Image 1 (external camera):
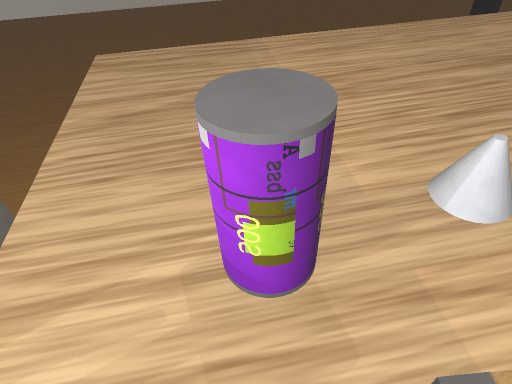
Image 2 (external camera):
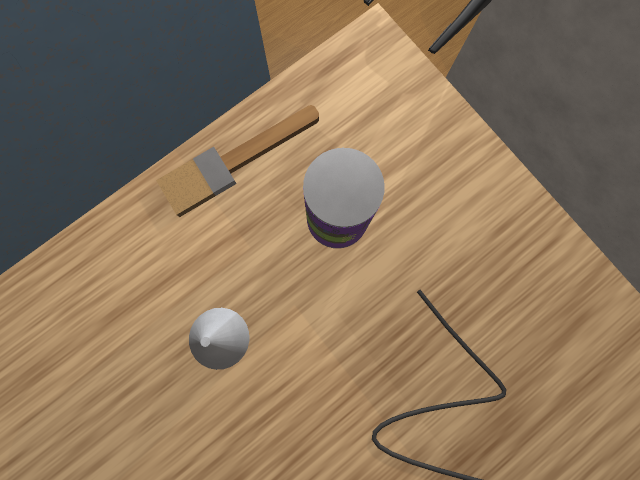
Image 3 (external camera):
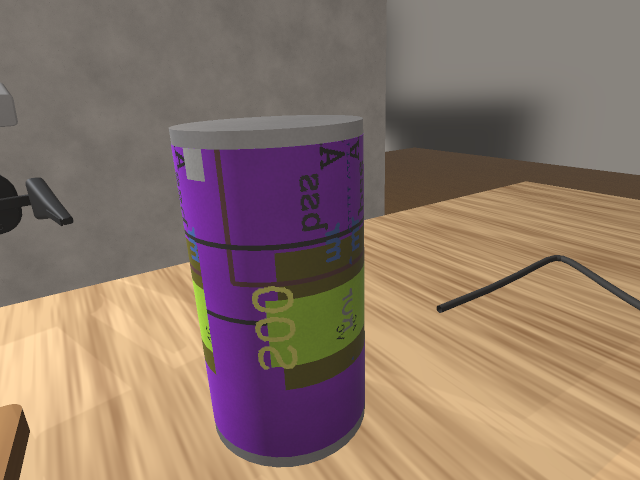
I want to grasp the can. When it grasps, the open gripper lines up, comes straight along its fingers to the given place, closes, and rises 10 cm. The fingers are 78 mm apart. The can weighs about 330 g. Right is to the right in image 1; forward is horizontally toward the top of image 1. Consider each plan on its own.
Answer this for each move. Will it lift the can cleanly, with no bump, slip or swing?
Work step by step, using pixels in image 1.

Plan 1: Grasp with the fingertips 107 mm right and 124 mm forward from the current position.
Open fingertips: (193, 176) and (233, 268)
Their height above the table: 58 mm
Way in: clear.
Between the pads: nothing. They close 3 mm short of it.
Answer: No.

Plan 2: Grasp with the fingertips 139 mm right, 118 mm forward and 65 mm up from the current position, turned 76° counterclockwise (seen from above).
Open fingertips: (167, 126) and (353, 106)
Their height above the table: 123 mm
Way in: clear.
The fingers overlap it by 13 mm from their tips.
They meet a corner or a slope.
That's too steep for friction to hold.
Answer: No.

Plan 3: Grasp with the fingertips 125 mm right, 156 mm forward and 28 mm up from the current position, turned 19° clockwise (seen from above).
Open fingertips: (238, 109) and (242, 185)
Their height above the table: 86 mm
Way in: a finger hits the can at (219, 184).
Answer: No.
